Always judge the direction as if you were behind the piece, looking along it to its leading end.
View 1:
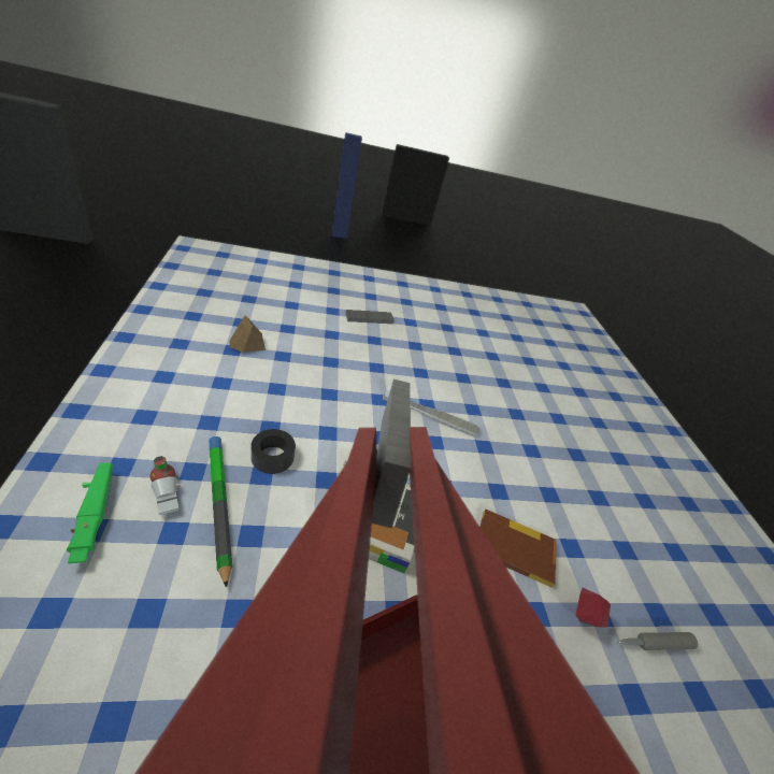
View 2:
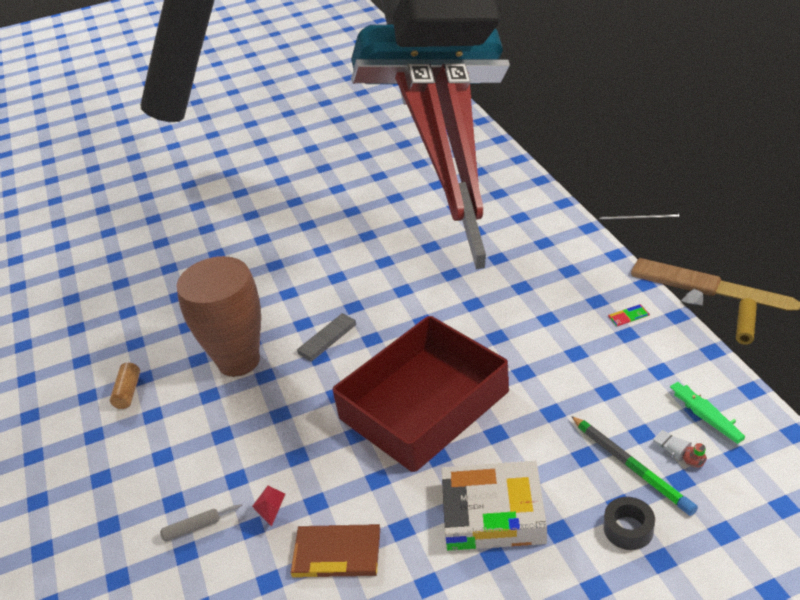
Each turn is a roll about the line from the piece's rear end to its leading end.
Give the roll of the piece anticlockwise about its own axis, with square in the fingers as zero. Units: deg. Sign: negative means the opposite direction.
-15
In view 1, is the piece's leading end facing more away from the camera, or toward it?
Away
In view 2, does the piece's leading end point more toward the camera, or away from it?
Toward
